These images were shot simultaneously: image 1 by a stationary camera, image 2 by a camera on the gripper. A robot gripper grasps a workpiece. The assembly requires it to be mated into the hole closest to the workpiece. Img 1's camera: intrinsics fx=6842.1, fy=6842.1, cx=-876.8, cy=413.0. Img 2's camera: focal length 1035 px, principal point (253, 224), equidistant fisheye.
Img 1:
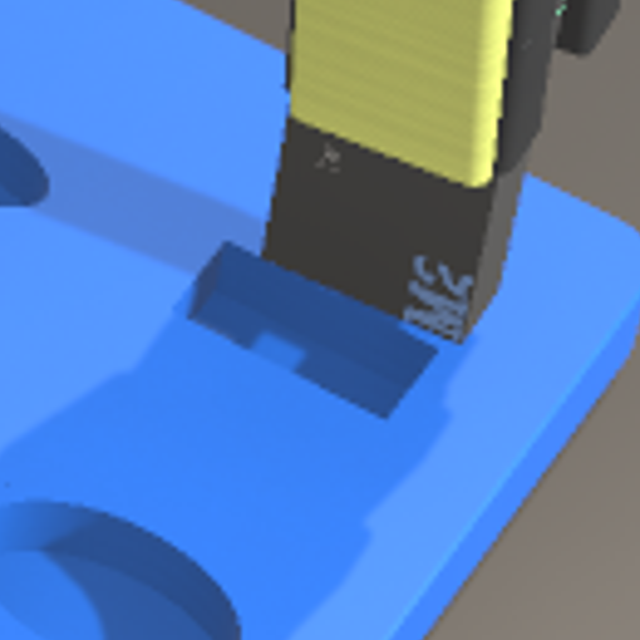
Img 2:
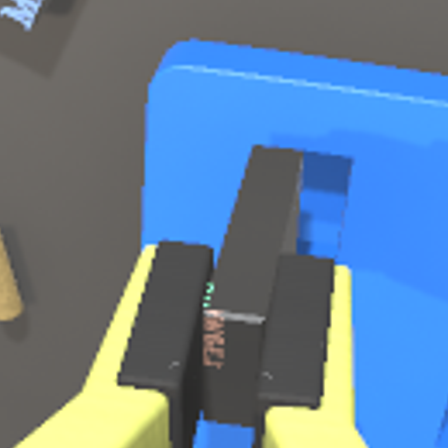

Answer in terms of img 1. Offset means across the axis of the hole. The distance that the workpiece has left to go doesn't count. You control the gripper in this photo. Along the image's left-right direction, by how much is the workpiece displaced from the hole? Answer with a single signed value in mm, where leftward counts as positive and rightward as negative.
-5 mm
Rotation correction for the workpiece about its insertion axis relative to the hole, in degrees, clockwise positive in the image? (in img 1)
+3
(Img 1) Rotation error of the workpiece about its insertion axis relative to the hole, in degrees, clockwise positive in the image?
-3
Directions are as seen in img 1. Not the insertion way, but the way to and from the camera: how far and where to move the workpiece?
5 mm closer to the camera
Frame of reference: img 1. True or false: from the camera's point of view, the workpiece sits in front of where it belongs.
False
